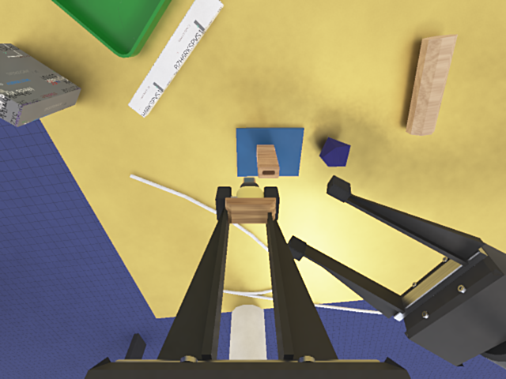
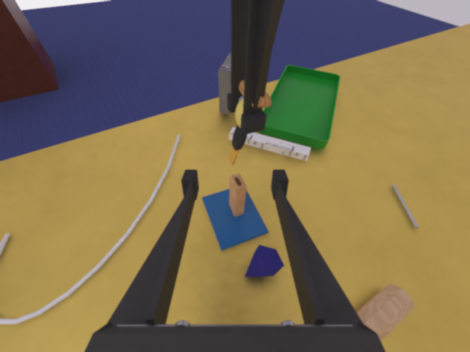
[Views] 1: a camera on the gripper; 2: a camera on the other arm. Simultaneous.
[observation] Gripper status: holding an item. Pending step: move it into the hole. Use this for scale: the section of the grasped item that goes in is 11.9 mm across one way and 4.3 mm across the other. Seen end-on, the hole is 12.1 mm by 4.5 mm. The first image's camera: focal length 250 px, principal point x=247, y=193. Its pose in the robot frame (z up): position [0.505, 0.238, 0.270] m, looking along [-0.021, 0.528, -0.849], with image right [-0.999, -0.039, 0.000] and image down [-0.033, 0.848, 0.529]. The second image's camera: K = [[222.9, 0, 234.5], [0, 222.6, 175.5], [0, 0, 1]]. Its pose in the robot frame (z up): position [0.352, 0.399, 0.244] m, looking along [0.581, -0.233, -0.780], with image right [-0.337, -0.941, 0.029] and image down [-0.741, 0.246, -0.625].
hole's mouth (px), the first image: x=268, y=172
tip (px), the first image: x=249, y=179
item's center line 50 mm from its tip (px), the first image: x=249, y=197
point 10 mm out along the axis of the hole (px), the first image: x=269, y=178
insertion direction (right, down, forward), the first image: [0.00, -0.53, 0.85]
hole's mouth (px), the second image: x=238, y=181
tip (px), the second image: x=231, y=161
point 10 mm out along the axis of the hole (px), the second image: x=238, y=174
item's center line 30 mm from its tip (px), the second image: x=238, y=139
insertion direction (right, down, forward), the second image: [-0.03, 0.62, 0.78]
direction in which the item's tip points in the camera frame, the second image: [-0.26, 0.67, 0.70]
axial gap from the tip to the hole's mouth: 11.2 mm
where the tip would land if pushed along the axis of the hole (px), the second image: x=230, y=168
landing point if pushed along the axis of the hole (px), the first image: x=249, y=173
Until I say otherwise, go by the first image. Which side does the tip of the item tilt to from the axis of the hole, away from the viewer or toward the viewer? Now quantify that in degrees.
away, 14.1 deg
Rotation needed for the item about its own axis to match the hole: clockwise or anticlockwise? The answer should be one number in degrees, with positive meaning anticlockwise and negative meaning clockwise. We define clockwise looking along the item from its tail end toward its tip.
0.1
